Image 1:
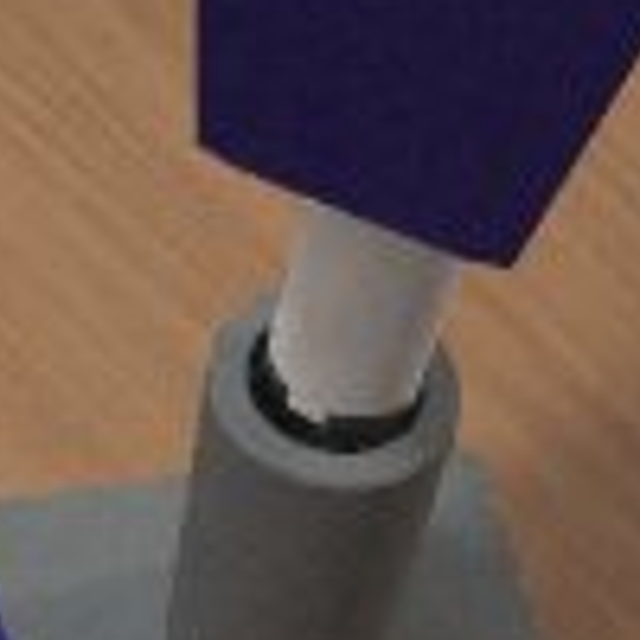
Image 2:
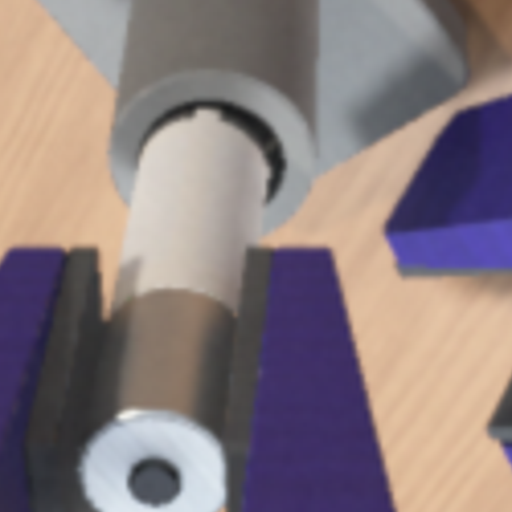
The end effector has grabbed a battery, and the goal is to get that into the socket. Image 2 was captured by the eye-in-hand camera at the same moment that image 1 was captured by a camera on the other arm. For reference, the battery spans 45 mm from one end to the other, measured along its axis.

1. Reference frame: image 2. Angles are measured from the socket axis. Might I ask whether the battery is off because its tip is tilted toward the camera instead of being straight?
No

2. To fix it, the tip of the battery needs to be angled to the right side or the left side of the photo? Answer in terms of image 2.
It needs to be angled to the left side.
